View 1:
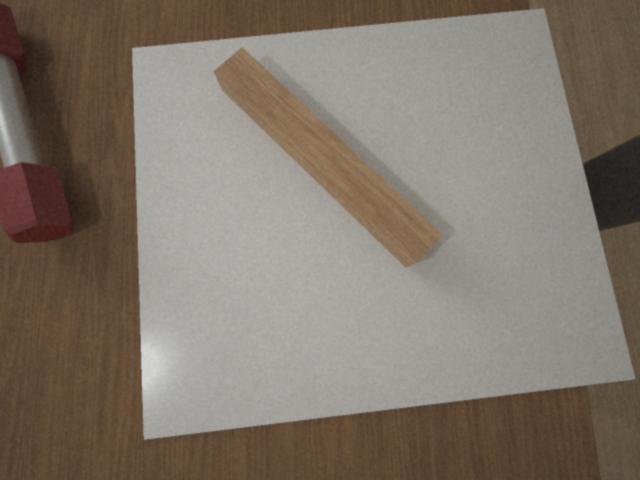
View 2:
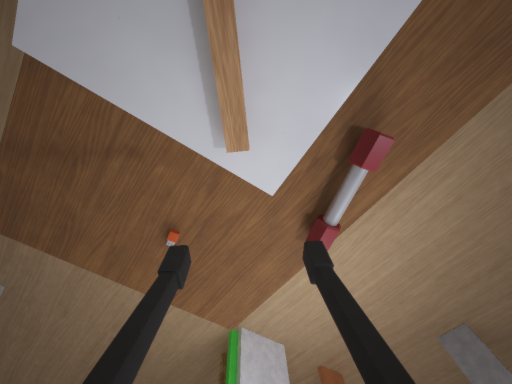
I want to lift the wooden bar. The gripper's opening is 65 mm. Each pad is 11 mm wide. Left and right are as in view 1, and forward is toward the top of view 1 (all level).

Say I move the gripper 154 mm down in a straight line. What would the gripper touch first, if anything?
Nothing
